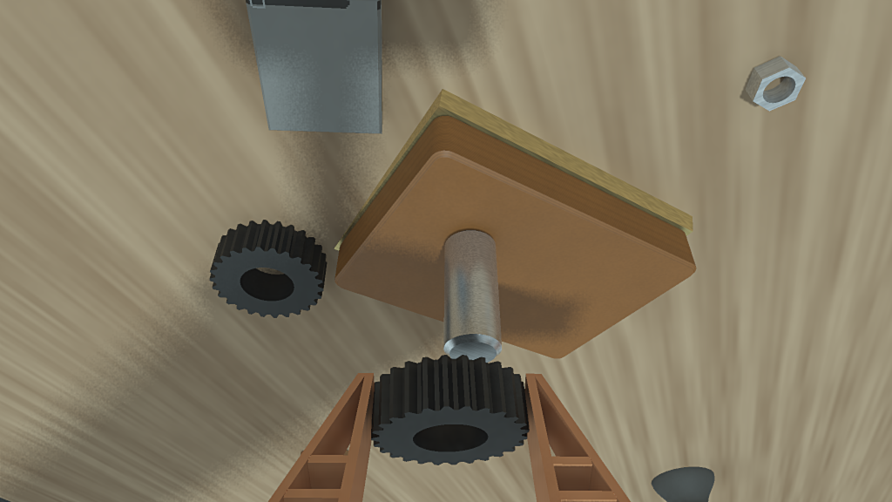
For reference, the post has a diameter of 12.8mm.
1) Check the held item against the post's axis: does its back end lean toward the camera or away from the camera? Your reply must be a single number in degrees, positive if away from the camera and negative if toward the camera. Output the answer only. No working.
1
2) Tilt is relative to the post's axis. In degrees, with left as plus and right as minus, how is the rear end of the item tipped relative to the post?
-2°
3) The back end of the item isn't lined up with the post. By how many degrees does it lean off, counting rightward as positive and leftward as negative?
+2°
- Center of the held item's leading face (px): (448, 390)
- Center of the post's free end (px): (472, 353)
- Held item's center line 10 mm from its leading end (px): (450, 437)
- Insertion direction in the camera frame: [0.01, -0.78, 0.63]
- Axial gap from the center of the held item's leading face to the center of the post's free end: 9 mm
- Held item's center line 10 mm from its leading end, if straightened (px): (448, 437)
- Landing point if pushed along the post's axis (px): (448, 353)
